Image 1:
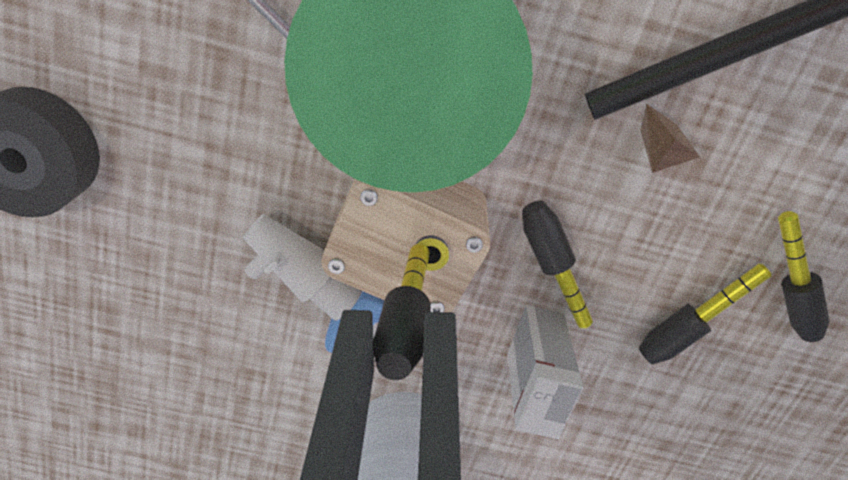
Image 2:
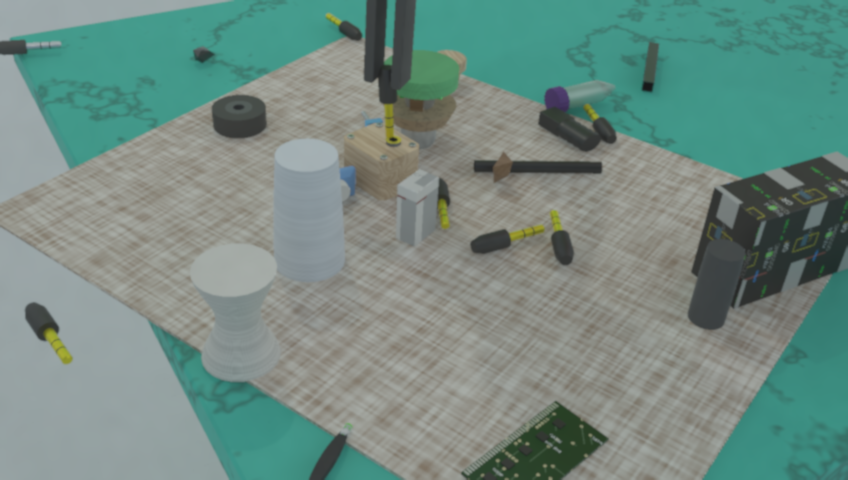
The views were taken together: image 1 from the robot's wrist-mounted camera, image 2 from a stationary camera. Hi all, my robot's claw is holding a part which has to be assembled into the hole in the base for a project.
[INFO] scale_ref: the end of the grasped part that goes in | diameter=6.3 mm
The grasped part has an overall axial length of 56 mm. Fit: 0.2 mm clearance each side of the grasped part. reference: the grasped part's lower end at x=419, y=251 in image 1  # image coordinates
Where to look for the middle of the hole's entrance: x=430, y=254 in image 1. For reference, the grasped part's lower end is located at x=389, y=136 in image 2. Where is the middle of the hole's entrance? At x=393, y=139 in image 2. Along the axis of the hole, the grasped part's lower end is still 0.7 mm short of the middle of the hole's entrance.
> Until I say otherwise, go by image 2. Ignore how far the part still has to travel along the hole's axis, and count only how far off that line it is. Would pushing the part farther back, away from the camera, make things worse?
Yes
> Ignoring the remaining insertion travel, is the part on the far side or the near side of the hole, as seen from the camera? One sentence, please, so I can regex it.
It is on the far side.
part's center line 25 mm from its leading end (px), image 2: x=388, y=106
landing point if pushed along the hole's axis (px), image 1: x=419, y=250
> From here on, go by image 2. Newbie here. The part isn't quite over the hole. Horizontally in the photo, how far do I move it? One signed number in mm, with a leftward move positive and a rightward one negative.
-2.6 mm
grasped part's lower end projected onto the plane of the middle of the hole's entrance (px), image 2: x=389, y=137
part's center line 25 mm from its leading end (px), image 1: x=409, y=295
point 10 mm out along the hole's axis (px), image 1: x=429, y=270
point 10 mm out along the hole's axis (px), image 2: x=393, y=127
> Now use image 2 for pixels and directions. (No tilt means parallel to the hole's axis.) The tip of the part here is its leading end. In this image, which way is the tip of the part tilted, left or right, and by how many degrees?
Right, 4 degrees
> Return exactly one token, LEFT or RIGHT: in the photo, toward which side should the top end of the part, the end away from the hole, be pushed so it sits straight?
RIGHT
